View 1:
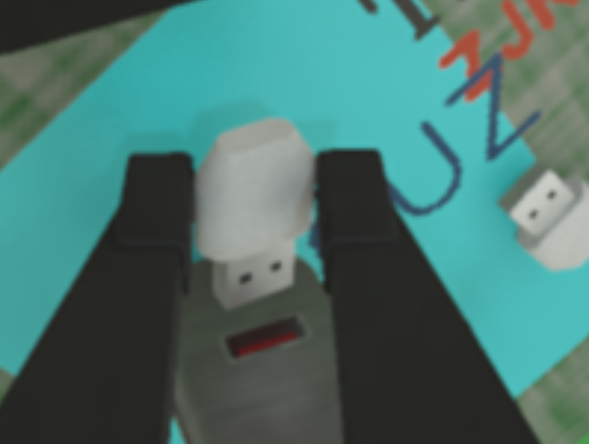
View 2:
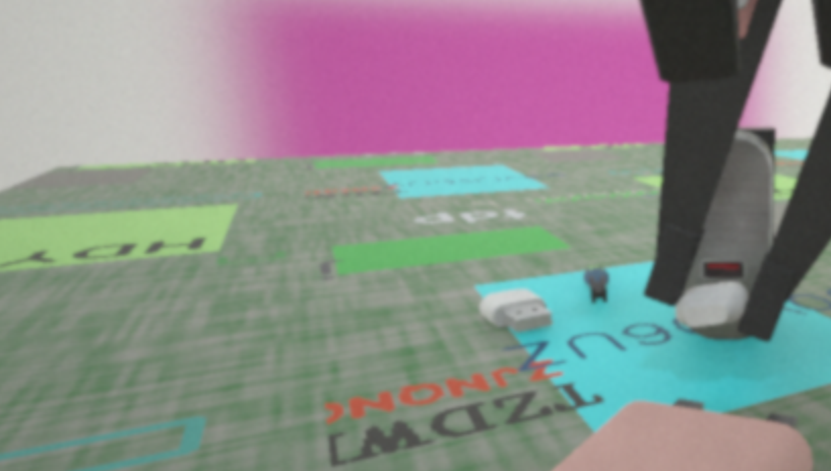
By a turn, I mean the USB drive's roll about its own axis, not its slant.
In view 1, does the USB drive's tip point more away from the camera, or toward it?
away
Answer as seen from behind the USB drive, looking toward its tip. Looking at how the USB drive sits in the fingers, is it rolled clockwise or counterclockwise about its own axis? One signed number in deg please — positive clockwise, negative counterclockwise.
-29
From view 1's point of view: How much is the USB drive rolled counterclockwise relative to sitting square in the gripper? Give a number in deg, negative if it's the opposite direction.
29
